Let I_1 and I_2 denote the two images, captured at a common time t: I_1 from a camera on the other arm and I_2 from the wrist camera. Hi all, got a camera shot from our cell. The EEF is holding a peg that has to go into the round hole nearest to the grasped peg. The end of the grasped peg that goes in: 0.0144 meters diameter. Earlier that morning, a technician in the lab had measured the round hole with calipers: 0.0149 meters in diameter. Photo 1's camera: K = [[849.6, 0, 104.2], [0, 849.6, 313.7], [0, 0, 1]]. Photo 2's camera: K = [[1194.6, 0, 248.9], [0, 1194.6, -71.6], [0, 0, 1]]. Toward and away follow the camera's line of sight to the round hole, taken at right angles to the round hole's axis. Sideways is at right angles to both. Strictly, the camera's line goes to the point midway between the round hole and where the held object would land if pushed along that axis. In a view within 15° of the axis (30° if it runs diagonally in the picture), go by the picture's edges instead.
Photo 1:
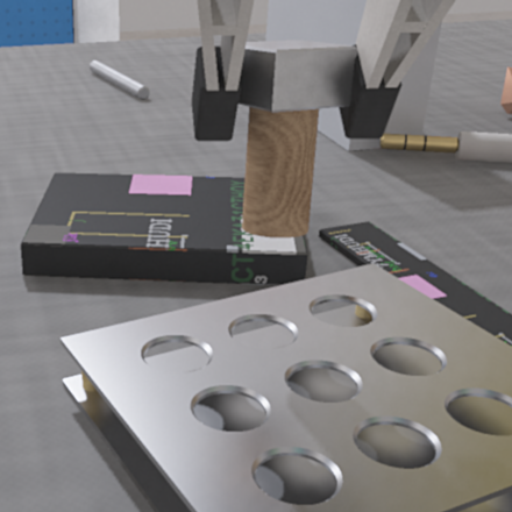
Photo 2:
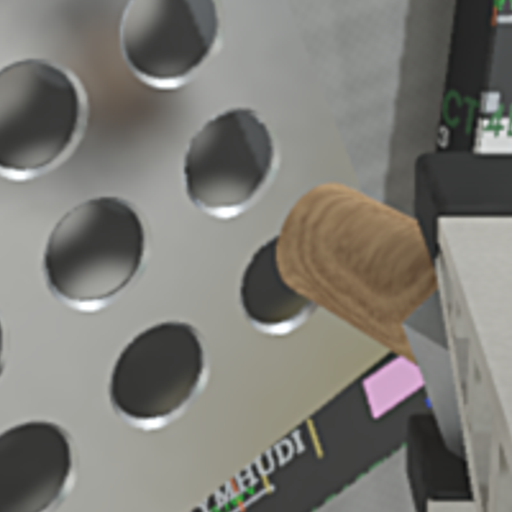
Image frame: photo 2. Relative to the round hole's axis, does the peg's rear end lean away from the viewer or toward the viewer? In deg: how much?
Away, 6°
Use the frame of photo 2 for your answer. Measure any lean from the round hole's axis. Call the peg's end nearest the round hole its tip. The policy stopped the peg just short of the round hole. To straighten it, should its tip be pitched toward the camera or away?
Its tip should be pitched away from the camera.
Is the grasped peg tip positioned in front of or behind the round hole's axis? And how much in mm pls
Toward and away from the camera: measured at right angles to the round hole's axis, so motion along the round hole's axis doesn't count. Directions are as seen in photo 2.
In front, 2 mm
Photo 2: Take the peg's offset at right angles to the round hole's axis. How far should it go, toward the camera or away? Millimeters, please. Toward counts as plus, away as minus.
-2 mm
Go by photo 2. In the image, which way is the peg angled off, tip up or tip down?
Tip down
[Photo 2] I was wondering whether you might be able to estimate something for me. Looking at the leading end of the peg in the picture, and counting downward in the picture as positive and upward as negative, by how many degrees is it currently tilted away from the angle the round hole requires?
+4°
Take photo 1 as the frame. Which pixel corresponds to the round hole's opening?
(263, 330)
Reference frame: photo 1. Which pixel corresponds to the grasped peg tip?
(275, 228)
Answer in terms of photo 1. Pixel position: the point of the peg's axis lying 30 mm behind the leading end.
(285, 88)
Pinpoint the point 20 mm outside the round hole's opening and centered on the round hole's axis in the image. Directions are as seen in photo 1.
(269, 254)
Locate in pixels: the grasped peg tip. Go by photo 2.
(321, 237)
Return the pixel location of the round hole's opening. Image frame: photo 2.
(232, 162)
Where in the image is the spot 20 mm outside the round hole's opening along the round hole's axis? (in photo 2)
(304, 211)
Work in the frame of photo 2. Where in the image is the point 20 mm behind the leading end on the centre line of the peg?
(435, 301)
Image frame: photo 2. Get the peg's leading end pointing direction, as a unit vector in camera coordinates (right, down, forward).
[-0.60, -0.16, 0.78]
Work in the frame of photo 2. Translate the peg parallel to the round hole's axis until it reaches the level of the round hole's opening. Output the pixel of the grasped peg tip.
(219, 166)
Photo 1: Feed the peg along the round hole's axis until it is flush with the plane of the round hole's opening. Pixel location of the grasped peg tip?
(265, 335)
